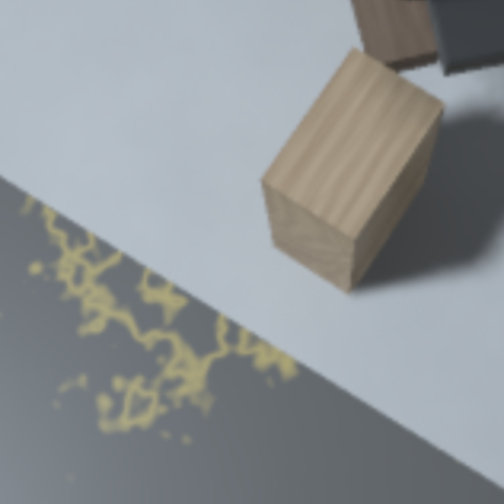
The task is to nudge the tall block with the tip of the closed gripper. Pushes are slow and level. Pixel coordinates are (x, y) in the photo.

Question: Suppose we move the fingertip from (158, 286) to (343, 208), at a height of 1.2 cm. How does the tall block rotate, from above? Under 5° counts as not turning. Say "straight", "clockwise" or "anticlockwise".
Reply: straight
